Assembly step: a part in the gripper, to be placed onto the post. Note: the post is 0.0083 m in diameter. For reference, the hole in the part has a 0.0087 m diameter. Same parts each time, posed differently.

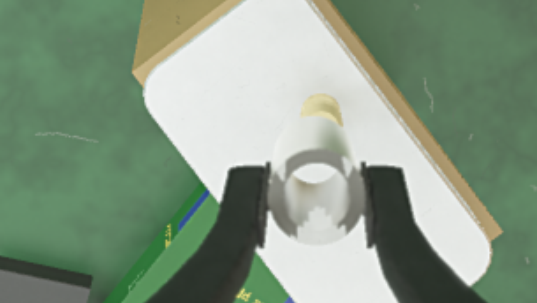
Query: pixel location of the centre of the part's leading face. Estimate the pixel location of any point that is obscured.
(313, 155)
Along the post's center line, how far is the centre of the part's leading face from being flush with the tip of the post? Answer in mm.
Hard to tell from nearly end-on: about 22 to 40 mm. A side view would settle it.

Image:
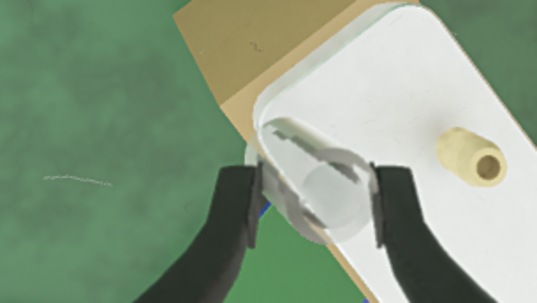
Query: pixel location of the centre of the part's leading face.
(283, 156)
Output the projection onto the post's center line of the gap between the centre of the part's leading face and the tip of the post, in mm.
1.1 mm

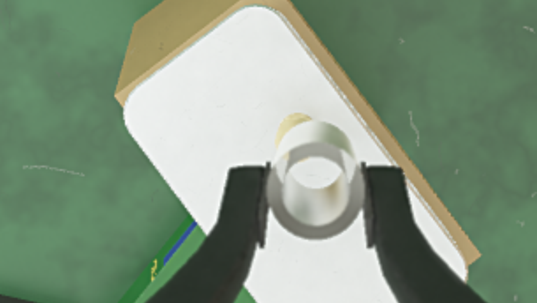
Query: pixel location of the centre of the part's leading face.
(315, 160)
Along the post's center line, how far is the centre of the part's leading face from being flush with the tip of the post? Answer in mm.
Hard to tell from nearly end-on: about 25 to 44 mm. A side view would settle it.

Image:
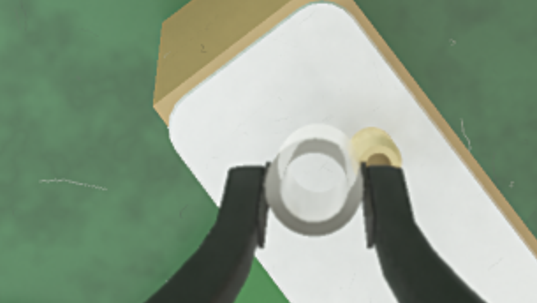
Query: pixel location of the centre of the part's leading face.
(318, 164)
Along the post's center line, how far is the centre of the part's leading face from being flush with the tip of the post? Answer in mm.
Hard to tell from nearly end-on: about 0 to 15 mm. A side view would settle it.

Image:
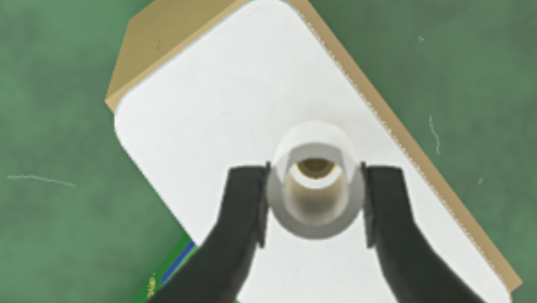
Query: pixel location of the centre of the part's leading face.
(315, 160)
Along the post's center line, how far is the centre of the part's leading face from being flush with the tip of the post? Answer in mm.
Hard to tell from nearly end-on: about 0 to 16 mm. A side view would settle it.

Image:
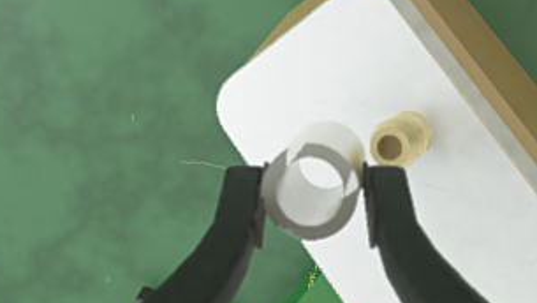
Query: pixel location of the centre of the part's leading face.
(326, 160)
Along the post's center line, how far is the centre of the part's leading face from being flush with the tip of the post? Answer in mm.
Hard to tell from nearly end-on: about 0 to 15 mm. A side view would settle it.

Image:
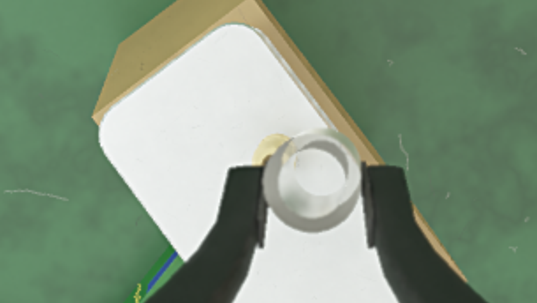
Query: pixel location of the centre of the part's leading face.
(321, 167)
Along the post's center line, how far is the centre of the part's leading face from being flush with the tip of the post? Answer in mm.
Hard to tell from nearly end-on: about 21 to 39 mm. A side view would settle it.

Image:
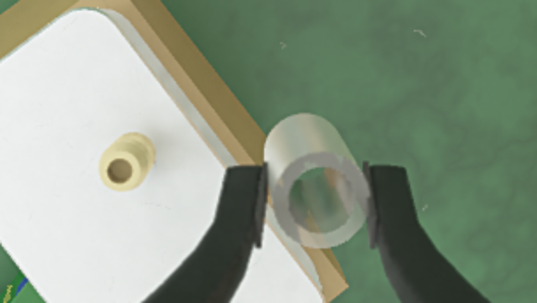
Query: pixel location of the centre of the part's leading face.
(303, 152)
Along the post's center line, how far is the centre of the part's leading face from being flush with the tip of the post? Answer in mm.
Hard to tell from nearly end-on: about 3 to 20 mm. A side view would settle it.
